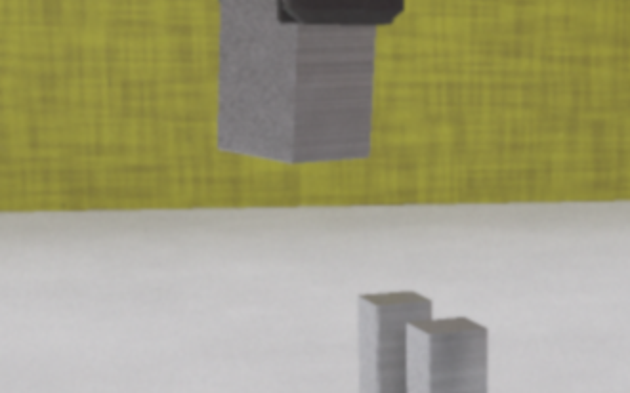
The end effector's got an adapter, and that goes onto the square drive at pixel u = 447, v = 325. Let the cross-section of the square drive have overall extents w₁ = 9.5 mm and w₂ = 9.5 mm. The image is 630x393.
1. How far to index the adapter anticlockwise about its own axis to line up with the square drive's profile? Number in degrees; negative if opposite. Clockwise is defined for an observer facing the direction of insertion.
-11
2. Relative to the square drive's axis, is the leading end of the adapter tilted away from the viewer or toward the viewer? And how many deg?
8 degrees away
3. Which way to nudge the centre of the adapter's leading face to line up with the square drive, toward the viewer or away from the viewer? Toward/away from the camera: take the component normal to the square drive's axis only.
Away
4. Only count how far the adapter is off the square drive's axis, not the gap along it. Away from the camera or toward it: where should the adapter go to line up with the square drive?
Away from it
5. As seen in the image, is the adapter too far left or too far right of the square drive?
Too far left
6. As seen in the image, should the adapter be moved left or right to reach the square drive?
Right
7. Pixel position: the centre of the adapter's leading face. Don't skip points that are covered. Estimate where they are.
(296,143)
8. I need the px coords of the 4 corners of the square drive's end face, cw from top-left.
(405,321), (464,316), (489,328), (428,334)
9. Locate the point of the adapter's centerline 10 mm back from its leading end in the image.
(298,73)
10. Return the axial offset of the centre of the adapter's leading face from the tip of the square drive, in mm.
28.0
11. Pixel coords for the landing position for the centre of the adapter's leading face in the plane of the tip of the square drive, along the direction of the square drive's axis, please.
(299,339)
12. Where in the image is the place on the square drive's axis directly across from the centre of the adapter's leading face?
(446,139)
